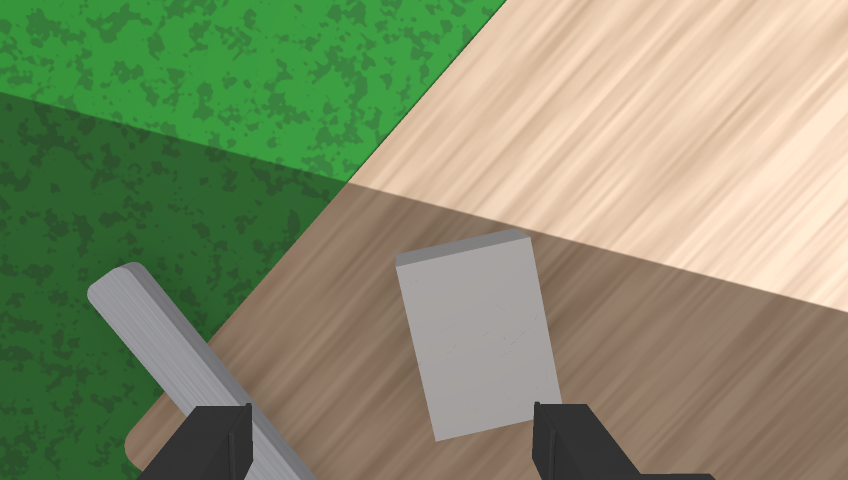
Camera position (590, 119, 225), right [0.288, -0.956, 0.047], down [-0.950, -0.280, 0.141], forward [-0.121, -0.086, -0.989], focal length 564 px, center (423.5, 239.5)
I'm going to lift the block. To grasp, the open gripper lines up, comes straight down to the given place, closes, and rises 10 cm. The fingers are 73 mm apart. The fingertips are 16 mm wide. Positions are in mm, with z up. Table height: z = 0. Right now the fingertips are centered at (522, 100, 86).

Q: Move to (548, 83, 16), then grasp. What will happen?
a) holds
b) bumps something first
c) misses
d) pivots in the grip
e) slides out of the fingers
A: a
